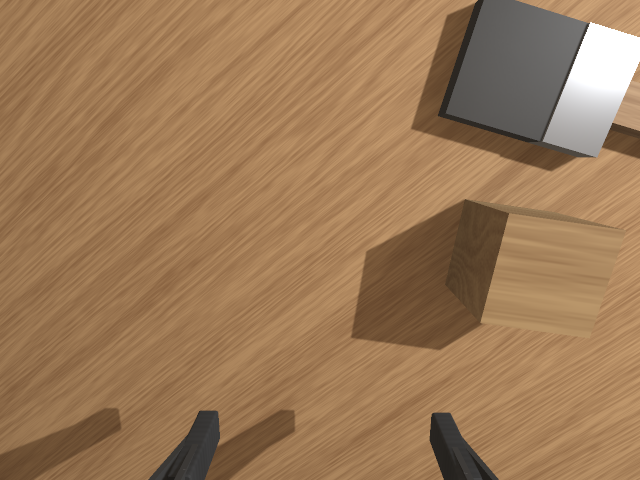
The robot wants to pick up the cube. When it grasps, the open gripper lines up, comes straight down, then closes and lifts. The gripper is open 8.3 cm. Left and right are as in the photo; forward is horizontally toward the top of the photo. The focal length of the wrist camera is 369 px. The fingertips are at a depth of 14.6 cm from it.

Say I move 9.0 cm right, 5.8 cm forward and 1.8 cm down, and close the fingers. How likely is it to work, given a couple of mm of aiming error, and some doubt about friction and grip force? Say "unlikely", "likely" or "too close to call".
likely
